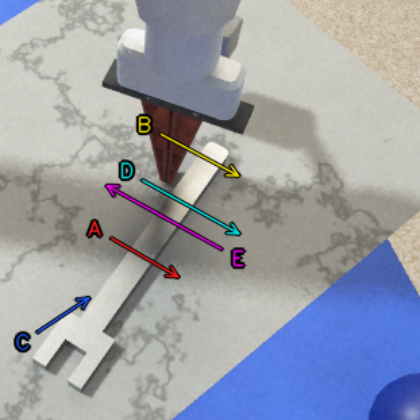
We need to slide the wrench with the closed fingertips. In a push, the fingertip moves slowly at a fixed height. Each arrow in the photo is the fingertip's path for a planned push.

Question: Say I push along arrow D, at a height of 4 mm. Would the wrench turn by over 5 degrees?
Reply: Yes

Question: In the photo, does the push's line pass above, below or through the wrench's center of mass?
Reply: Above it

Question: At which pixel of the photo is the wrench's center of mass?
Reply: (135, 266)

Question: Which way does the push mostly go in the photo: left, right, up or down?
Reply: right

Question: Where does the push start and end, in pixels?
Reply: From (142, 180) to (238, 233)
